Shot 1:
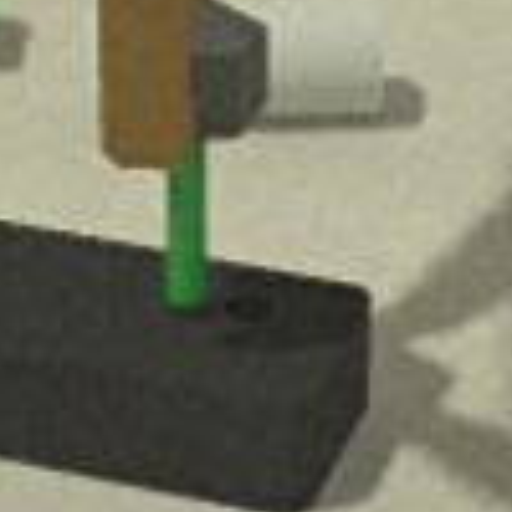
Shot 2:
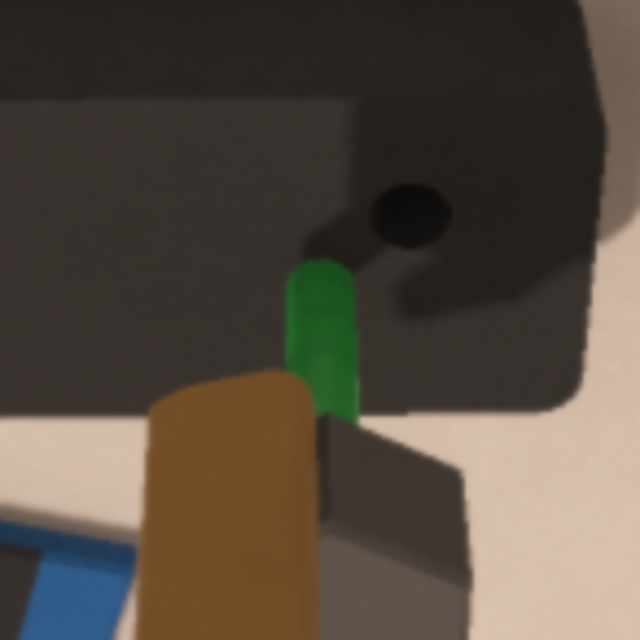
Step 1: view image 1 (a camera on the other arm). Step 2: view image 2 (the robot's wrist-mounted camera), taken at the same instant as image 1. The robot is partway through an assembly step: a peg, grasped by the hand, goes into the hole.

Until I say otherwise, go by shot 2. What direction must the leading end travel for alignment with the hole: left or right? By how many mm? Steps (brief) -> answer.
Leading end at (320, 286), hole at (410, 216)
Gap along the axis ≈ 2.4 mm
Pushed straight in, it lands at (320, 262)
Its miss has a component of 92.5 px left
Scale that way ≈ 16.09 px/mm
Offset = 92.5 / 16.09 = 5.7 mm
Answer: 5.7 mm right

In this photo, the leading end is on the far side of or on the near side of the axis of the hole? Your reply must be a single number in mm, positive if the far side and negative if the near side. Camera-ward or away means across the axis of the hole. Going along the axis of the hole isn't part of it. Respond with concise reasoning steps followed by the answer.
Shot 2: leading end at (320, 286), hole at (410, 216)
Shot 1: leading end at (186, 294), hole at (248, 308)
Let g be the gap along the axis, d the offset away from shot 2's camera, and s the offset to the right in shot 2
s ≈ -5.7 mm
In shot 2 it looks 3.8 mm out along the axis: 0.59 g + 0.81 d + 0.03 s = 3.8
In shot 1 it looks 1.3 mm out along the axis: 0.86 g - 0.49 d - 0.14 s = 1.3
Solving: g = 2.4 mm, d = 3.2 mm
Answer: +3.2

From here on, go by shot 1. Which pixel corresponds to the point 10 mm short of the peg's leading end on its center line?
(185, 209)

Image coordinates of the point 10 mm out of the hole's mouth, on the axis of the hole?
(248, 223)

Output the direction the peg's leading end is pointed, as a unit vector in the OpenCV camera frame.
[-0.02, 0.88, 0.47]

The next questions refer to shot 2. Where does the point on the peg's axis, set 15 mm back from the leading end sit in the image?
(325, 448)

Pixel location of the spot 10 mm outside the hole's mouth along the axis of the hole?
(418, 317)

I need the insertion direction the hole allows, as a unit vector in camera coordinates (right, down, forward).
[-0.02, -0.65, 0.76]

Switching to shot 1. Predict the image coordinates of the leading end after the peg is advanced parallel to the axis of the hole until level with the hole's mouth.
(186, 314)

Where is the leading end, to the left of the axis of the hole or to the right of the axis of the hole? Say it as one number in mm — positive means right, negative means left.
-6.4
